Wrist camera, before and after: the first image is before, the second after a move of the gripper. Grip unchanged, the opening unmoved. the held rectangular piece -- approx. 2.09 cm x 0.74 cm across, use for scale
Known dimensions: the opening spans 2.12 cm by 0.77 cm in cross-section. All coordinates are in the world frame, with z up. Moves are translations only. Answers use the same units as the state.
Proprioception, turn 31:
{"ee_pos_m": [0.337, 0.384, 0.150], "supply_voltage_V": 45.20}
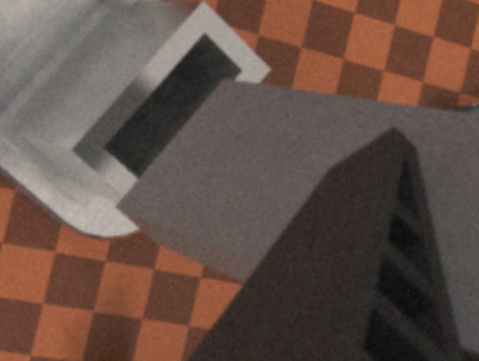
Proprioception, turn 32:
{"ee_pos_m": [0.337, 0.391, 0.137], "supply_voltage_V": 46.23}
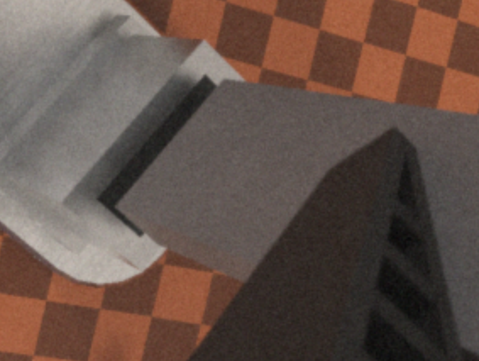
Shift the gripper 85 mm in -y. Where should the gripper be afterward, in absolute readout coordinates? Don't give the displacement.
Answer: [0.337, 0.306, 0.137]
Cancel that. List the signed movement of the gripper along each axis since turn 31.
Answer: [0.000, 0.007, -0.013]
